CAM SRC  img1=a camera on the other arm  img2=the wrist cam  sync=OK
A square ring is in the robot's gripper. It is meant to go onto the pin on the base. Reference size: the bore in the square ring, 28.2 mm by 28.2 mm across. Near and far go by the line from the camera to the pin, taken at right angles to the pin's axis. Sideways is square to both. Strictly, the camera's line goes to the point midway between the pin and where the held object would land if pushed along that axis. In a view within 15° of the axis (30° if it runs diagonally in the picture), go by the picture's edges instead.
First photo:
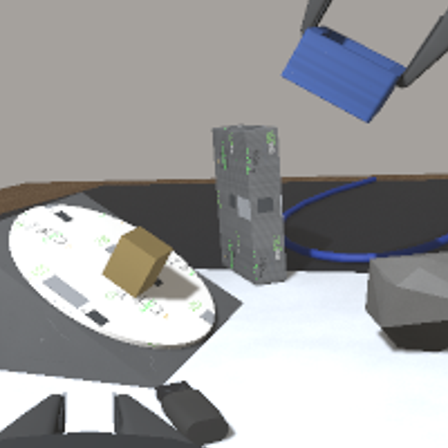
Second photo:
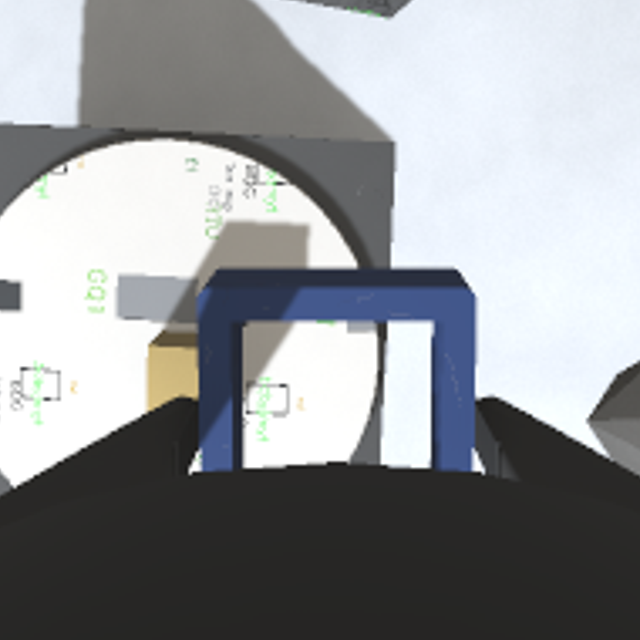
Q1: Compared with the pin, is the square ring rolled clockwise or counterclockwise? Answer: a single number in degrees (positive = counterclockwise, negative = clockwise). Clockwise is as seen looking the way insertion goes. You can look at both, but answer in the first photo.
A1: 3
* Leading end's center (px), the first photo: (331, 94)
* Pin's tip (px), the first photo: (147, 242)
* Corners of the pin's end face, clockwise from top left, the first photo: (121, 235), (139, 226), (173, 249), (156, 259)
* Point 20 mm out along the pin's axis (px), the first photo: (167, 205)
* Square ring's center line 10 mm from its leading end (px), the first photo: (345, 70)
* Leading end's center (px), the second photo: (337, 390)
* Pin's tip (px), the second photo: (188, 389)
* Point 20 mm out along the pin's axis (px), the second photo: (177, 408)
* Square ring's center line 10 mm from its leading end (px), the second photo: (336, 407)
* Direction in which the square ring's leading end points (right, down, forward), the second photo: [0.00, -0.04, 1.00]
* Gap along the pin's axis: 90 mm
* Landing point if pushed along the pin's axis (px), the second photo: (337, 308)
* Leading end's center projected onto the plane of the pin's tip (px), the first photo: (223, 271)
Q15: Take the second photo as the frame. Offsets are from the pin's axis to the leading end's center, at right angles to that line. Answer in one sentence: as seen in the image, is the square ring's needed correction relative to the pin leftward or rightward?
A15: Its needed correction is leftward.
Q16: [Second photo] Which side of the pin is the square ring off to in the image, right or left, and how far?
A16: Right, 33 mm
